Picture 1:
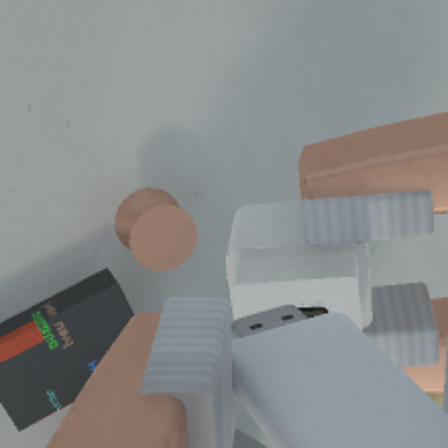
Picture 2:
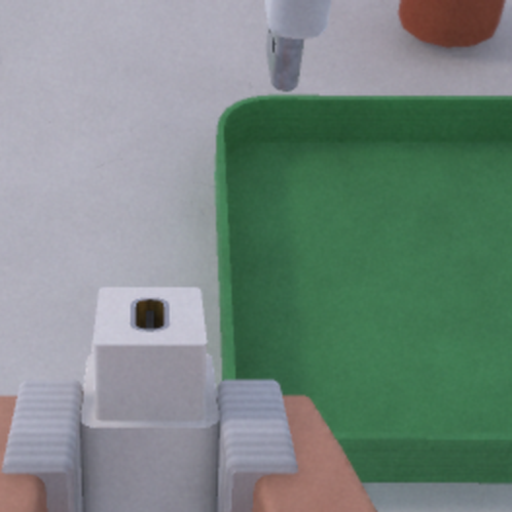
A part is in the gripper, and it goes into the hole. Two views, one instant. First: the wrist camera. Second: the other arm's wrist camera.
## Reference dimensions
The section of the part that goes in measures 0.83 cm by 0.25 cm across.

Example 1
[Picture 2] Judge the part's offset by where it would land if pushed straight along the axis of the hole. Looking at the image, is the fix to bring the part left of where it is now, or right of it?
The fix is to bring it left.

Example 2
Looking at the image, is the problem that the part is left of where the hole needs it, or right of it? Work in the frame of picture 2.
It's right of it.

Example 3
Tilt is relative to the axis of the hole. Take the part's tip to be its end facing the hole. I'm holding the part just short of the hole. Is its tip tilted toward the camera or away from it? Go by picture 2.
Away from the camera.

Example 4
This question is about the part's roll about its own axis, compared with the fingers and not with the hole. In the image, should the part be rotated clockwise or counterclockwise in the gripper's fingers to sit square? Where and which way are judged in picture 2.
clockwise

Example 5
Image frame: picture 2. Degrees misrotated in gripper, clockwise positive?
-7.1°

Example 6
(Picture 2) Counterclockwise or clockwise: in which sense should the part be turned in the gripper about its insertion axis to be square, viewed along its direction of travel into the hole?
Clockwise

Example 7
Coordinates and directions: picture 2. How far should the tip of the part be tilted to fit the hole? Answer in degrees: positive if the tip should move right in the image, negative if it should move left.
+2.7°

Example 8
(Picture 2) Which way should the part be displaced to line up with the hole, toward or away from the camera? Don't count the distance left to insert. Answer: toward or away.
toward

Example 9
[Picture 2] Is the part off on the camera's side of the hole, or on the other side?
the other side
